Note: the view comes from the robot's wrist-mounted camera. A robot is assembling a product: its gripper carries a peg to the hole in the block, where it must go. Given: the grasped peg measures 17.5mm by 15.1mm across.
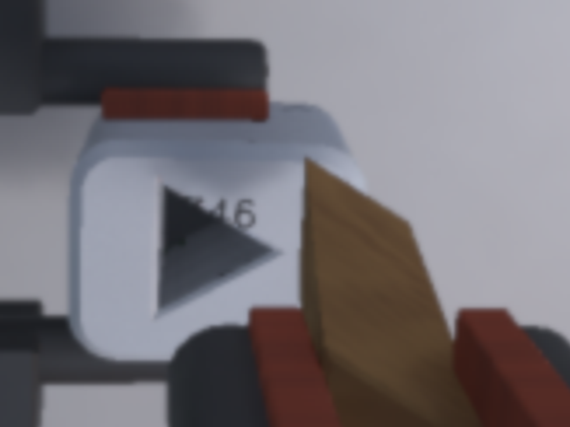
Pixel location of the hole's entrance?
(197, 250)
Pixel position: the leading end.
(337, 216)
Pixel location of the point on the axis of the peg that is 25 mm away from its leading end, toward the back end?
(348, 282)
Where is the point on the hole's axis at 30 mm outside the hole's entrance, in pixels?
(195, 330)
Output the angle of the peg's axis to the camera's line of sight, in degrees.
18
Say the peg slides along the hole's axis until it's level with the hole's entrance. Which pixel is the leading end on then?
(326, 185)
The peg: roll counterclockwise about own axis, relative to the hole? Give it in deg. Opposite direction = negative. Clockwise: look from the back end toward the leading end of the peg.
-1
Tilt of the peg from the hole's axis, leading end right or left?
right
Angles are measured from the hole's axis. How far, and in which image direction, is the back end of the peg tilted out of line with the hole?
3° to the left
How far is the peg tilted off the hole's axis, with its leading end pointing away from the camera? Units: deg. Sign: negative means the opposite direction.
1
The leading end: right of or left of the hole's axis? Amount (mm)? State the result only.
21.3 mm right
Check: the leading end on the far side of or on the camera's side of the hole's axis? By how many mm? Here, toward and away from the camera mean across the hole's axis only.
7.2 mm to the camera's side
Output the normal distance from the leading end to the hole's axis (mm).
22.5
